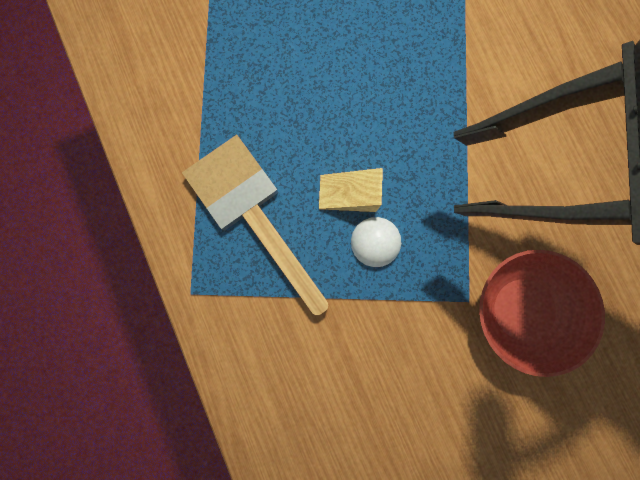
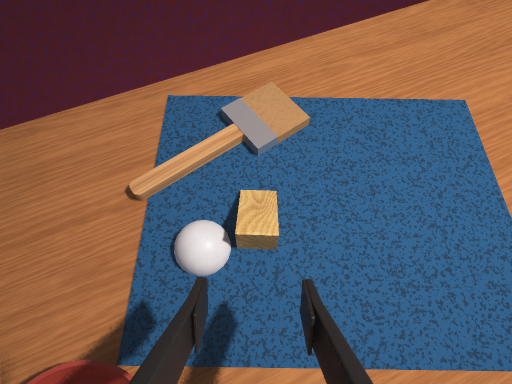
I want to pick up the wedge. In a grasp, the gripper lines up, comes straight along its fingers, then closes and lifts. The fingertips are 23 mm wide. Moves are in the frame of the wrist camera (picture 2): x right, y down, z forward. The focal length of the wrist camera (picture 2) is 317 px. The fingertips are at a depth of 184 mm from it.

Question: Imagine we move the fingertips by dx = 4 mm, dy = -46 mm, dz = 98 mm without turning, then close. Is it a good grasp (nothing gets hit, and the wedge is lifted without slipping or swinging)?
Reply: Yes.

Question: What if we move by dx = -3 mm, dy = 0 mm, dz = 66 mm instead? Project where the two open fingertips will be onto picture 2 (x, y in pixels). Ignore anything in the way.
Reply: [216, 267] and [284, 268]

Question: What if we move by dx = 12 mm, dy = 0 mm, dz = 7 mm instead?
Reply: [230, 290] and [319, 292]
